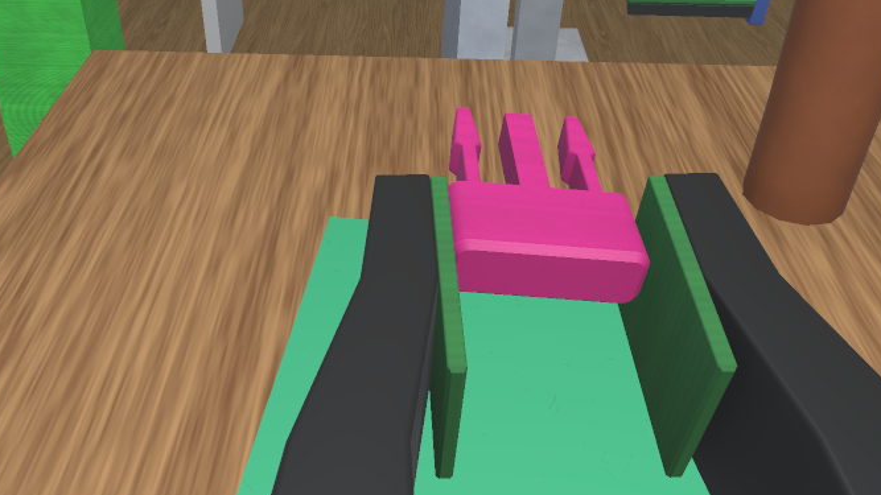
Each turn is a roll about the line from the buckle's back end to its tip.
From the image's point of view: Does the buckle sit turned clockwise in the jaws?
Yes
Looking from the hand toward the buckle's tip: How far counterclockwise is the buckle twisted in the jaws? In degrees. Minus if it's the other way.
-4.9
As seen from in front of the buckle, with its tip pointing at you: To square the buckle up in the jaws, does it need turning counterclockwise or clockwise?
Clockwise
